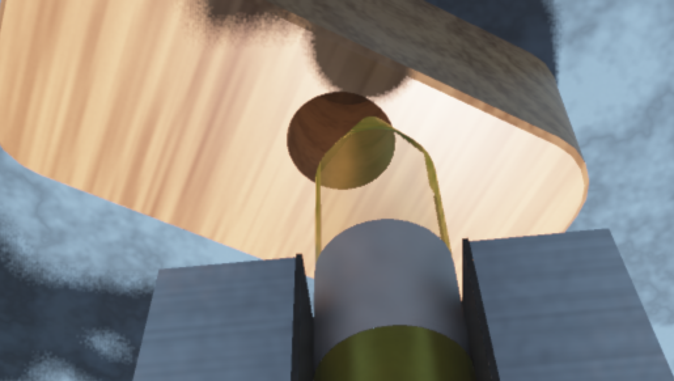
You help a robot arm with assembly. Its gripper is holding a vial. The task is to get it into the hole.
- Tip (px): [371, 129]
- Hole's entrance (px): [341, 142]
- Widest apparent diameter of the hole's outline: 109 px
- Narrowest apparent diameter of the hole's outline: 97 px
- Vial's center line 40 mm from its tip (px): [389, 329]
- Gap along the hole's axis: 7.0 mm
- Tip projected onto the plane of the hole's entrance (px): [371, 105]
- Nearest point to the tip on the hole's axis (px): [339, 166]

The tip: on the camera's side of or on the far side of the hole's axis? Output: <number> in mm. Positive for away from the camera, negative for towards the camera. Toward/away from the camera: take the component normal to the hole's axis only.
-6.1

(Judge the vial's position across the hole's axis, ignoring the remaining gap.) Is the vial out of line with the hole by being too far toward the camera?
Yes

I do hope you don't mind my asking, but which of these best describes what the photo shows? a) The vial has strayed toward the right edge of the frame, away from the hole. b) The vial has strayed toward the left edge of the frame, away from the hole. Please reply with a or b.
a

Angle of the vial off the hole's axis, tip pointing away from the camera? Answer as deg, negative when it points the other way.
-1.2

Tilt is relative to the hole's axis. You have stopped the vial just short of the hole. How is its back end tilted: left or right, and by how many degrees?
Right, 3.4°

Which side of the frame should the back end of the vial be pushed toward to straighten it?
Left
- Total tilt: 3.6 degrees
